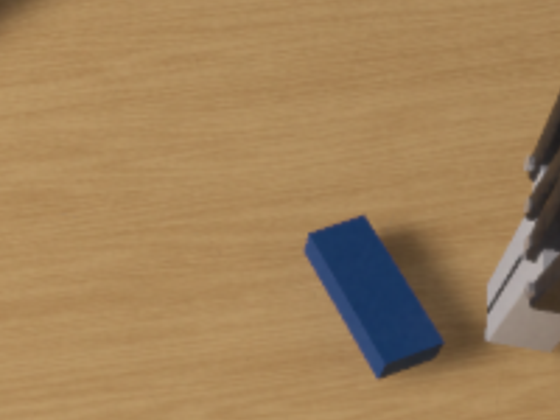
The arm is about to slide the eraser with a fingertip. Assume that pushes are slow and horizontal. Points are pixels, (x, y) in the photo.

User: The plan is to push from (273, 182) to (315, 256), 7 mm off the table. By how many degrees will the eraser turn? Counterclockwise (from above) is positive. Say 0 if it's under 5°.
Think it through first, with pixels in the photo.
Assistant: In the photo, it goes mostly down.
The center of mass is at (370, 294).
The push's line passes left of the center of mass.
Pushing down, left of the center of mass, turns it counterclockwise.
Answer: 14
